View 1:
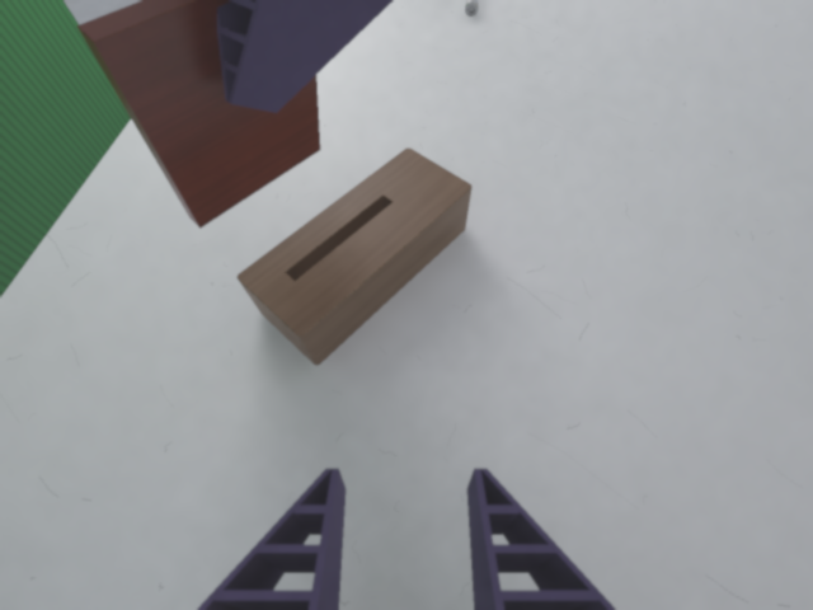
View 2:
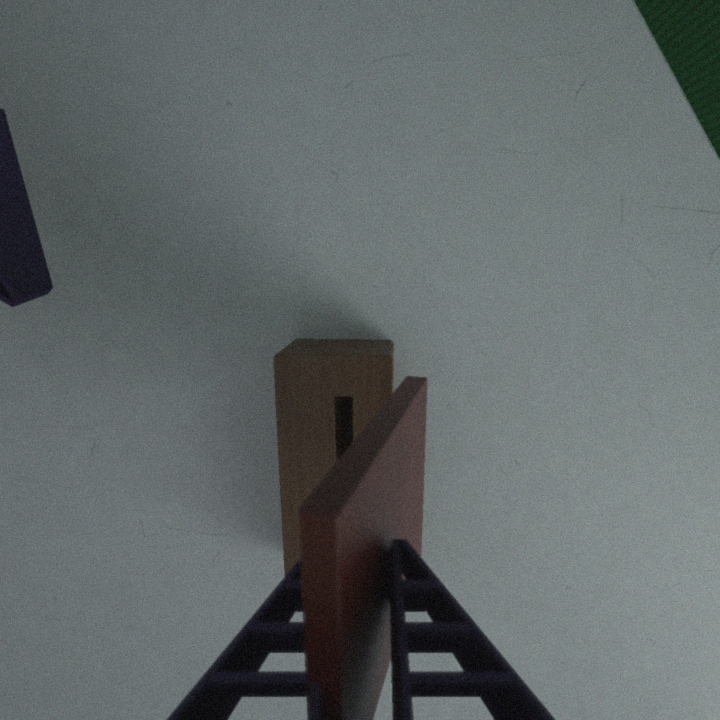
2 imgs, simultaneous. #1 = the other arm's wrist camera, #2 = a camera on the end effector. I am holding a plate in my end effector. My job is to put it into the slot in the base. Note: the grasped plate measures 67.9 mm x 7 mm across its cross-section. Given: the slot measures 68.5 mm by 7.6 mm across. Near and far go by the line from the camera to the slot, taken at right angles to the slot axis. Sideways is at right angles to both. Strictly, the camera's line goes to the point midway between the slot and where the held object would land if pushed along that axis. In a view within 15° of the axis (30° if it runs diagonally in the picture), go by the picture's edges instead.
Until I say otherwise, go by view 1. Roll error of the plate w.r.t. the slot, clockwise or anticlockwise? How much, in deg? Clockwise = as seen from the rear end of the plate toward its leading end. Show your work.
Across its leading end, its midline runs from [195, 223] to [315, 146]
Matched to the slot, that would run from [195, 223] to [315, 145]
So it's rolled about 0°
So: 0°
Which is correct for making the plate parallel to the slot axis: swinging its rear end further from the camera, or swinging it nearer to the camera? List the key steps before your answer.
If it were straight, the plate would be seen about 50° from end-on
It's seen about 39° from end-on
Its rear end leans 50 - 39 = 11° nearer to the camera, so its leading end points further from the camera
So: Further
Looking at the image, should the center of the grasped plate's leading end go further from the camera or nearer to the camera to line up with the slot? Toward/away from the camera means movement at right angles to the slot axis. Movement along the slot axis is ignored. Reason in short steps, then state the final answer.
View 1: leading end at [259, 182], slot at [341, 235]
View 2: leading end at [414, 468], slot at [344, 471]
Let g be the gap along the axis, d the offset away from view 1's camera, and s the offset to the right in view 1
s ≈ -29.0 mm
In view 1 it looks 31.2 mm out along the axis: 0.65 g + 0.75 d + 0.08 s = 31.2
In view 2 it looks 23.7 mm across the axis (right is positive): 0.98 d - 0.21 s = 23.7
Solving: g = 30.8 mm, d = 18.0 mm
So: Nearer
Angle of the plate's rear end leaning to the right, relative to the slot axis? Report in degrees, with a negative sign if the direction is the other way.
7
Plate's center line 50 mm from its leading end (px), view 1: [234, 89]
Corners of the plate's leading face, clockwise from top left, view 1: [189, 218], [310, 141], [320, 150], [200, 229]
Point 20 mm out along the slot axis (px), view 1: [335, 207]
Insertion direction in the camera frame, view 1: [0.02, 0.50, 0.87]
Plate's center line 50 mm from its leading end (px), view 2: [374, 560]
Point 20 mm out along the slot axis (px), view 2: [338, 496]
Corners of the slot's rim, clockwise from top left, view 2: [334, 396], [352, 396], [353, 541], [337, 540]
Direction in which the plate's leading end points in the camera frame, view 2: [0.31, -0.23, 0.92]
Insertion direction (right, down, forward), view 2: [0.09, -0.23, 0.97]
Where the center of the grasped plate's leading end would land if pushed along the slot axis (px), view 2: [412, 435]
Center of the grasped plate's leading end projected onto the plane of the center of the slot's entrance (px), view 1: [278, 226]
